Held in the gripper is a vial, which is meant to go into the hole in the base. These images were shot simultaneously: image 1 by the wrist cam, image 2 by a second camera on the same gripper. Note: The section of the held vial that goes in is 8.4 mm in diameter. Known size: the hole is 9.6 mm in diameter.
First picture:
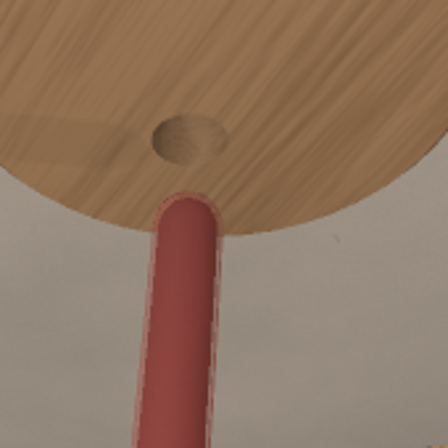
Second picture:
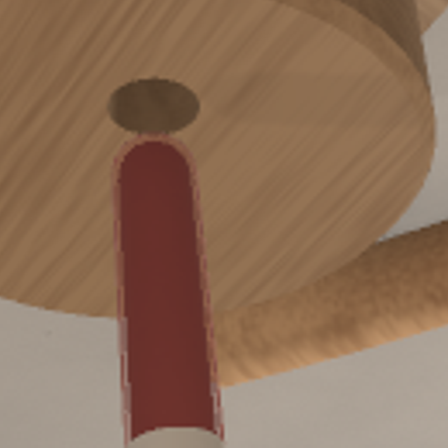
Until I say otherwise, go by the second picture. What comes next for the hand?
Swing the vial's back end 3° left and 5° away from the camera, pivoting on its tip. Shift the vial 2.8 mm away from the camera. Then guide it straight in.
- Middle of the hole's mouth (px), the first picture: [189, 140]
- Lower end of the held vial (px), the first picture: [190, 197]
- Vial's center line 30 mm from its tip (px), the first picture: [172, 422]
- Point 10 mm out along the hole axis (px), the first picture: [190, 202]
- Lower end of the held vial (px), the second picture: [151, 143]
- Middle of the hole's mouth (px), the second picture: [153, 107]
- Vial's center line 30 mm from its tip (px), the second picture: [170, 396]
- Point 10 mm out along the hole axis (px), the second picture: [153, 185]
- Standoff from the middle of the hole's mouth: 6.9 mm
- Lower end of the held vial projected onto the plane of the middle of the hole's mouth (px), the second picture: [151, 90]
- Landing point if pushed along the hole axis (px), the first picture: [190, 155]
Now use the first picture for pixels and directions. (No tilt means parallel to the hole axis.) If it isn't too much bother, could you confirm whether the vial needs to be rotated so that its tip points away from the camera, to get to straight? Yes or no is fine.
Yes
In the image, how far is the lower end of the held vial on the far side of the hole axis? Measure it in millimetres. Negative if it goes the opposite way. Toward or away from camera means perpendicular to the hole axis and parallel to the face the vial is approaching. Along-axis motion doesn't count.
2.8
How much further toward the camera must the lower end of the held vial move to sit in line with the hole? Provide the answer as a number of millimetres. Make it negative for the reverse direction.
2.8
